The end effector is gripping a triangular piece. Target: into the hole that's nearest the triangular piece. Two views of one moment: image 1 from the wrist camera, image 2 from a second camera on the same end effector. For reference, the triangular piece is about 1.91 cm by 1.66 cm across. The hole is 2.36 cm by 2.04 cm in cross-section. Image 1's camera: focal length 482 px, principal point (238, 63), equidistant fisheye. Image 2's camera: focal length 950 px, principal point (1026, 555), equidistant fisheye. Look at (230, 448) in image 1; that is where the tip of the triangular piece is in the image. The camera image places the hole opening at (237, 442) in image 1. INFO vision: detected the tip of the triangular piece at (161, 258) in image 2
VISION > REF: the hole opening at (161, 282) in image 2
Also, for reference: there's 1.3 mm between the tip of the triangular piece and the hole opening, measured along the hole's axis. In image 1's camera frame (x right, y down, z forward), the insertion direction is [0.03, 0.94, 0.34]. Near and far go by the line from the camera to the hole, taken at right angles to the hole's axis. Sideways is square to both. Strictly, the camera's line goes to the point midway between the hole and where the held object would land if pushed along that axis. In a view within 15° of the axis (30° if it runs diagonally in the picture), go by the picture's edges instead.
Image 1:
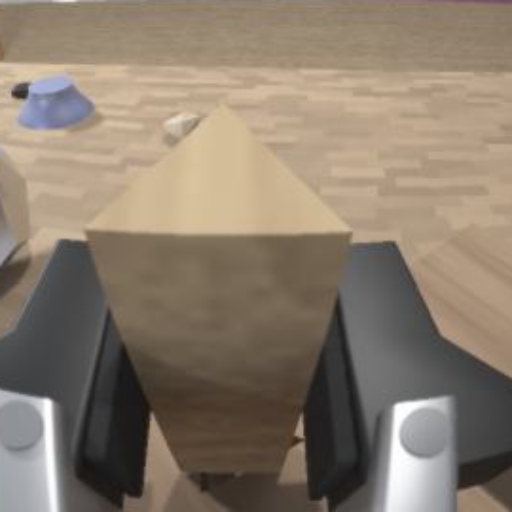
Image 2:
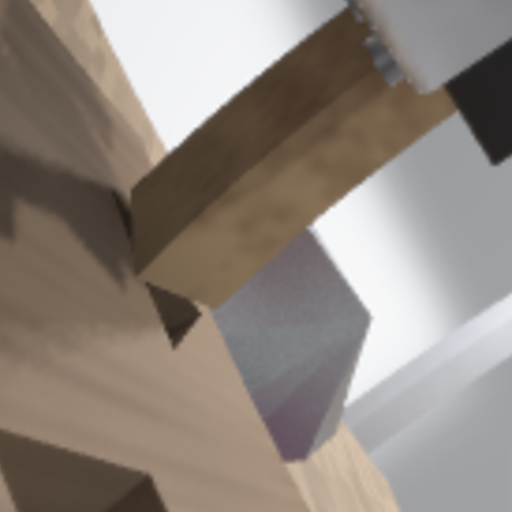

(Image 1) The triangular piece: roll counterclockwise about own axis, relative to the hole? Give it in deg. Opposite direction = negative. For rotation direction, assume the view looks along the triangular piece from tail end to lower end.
-30
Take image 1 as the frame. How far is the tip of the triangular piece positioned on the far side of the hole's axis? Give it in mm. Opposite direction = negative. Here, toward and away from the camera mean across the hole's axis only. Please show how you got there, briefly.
Image 1: lower end at (230, 448), hole at (237, 442)
Image 2: lower end at (161, 258), hole at (161, 282)
Let g be the gap along the axis, d the offset away from image 1's camera, and s the offset to the right in image 1
s ≈ -1.4 mm
In image 1 it looks -1.0 mm out along the axis: 0.42 g + 0.91 d + 0.01 s = -1.0
In image 2 it looks 1.3 mm out along the axis: 0.98 g + 0.13 d - 0.18 s = 1.3
Solving: g = 1.3 mm, d = -1.7 mm
So: -1.7
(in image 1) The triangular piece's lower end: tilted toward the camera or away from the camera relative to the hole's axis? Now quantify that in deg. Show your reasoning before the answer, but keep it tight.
Lower end at (230, 448)
50 mm back along its center line: (225, 335)
If it were straight, that would be at (212, 284)
The difference has a component of 48.4 px toward the camera
At about 6.08 px/mm, that's 48.4 / 6.08 = 8.0 mm
Its tail end leans asin(8.0 / 50) = 9° that way, so its lower end points away from the camera
So: away, 9°
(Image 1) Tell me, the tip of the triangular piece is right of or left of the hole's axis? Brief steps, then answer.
Lower end at (230, 448), hole at (237, 442)
Gap along the axis ≈ 1.3 mm
Pushed straight in, it lands at (231, 450)
Its miss has a component of 7.1 px left
Scale that way ≈ 5.07 px/mm
Offset = 7.1 / 5.07 = 1.4 mm
So: left
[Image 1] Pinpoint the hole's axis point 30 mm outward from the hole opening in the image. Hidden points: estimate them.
(230, 365)
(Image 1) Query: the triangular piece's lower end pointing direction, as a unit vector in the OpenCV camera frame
[0.00, 0.88, 0.48]
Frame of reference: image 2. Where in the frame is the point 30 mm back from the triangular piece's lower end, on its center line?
(359, 87)
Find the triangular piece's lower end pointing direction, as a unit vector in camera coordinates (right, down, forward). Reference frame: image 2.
[-0.76, 0.61, -0.22]
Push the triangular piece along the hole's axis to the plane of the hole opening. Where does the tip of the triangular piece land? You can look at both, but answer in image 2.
(152, 265)
